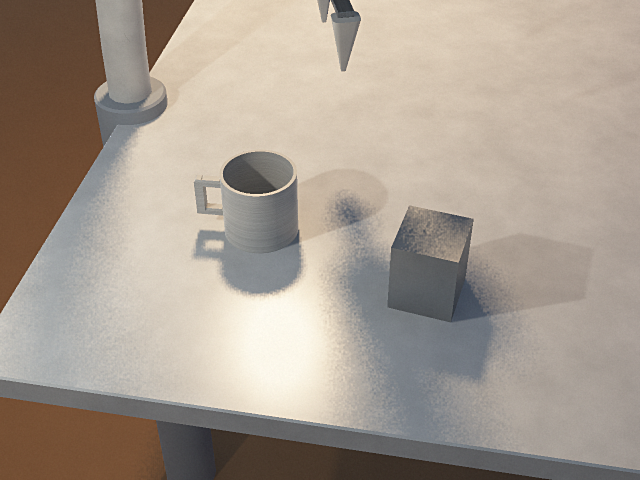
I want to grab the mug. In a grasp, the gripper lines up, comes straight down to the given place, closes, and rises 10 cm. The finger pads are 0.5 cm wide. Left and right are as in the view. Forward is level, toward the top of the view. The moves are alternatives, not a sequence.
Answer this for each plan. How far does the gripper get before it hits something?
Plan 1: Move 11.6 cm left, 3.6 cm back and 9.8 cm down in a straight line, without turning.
About 14.1 cm
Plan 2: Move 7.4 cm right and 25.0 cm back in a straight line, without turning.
All the way
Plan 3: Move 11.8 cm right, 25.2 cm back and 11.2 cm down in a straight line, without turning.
About 21.3 cm
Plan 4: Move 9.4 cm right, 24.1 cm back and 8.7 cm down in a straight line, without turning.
About 25.1 cm
